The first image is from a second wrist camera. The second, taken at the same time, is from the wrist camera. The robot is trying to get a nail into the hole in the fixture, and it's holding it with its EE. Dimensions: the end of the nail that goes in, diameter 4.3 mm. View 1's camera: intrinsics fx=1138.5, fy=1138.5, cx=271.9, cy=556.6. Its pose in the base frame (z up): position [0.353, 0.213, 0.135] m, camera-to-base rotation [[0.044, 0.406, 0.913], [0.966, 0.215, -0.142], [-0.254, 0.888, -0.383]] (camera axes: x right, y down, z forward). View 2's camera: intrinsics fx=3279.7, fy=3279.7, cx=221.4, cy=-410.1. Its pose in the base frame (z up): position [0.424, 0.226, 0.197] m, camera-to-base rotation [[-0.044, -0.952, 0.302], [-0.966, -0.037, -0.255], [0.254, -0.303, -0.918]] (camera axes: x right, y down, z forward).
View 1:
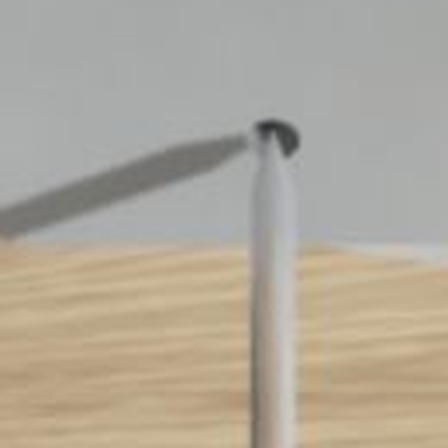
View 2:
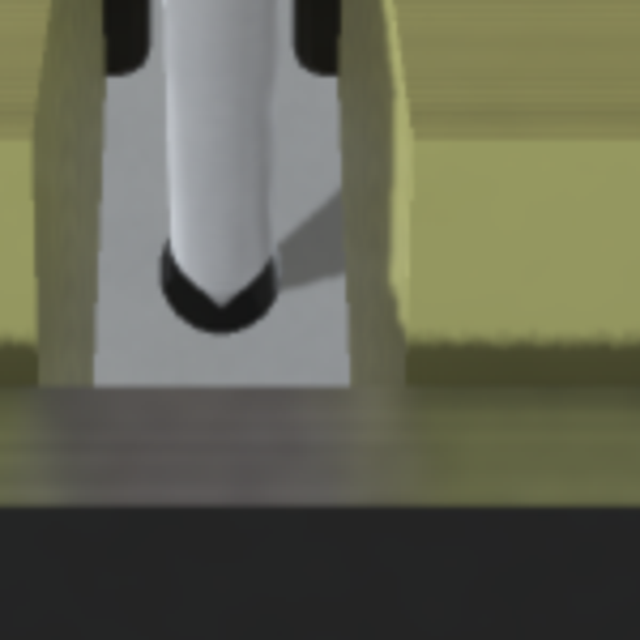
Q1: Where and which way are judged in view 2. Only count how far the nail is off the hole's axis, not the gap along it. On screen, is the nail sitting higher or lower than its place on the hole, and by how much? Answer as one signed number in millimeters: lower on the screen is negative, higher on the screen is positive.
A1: -1.2 mm

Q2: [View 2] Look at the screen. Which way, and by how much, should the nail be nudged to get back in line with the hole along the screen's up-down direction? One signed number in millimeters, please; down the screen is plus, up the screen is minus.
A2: -1.2 mm

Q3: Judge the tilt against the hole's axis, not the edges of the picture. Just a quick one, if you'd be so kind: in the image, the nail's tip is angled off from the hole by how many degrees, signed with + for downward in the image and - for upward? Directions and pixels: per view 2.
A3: +17°

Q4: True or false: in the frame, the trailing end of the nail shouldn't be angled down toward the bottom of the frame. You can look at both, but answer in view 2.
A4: False

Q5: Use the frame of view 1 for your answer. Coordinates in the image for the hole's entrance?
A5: (272, 140)

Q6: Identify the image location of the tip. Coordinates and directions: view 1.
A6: (272, 133)

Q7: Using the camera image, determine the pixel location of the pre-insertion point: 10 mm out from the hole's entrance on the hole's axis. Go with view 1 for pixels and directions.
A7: (269, 221)

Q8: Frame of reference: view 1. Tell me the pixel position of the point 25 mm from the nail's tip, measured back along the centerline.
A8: (272, 383)

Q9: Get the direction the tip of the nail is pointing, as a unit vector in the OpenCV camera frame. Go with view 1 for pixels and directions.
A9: [0.00, -0.99, 0.13]

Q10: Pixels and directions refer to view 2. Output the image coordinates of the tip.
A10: (221, 298)

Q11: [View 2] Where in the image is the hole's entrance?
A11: (220, 271)

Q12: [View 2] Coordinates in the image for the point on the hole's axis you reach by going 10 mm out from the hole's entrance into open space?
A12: (228, 245)

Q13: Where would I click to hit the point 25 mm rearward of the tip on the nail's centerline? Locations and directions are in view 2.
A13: (221, 40)

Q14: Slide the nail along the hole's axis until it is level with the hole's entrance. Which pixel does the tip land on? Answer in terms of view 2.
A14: (221, 299)

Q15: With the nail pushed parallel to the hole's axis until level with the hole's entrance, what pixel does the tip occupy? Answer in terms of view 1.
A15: (272, 131)
